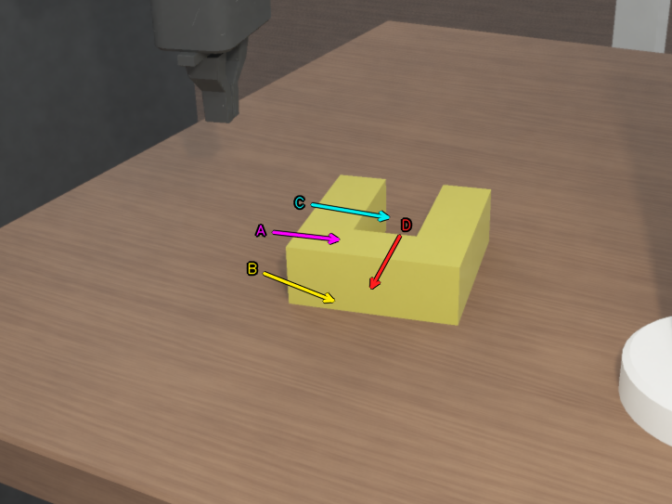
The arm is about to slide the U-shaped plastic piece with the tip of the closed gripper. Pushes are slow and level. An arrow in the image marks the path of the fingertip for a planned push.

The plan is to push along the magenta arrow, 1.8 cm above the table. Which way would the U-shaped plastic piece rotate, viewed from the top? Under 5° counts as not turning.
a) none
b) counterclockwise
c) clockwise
a
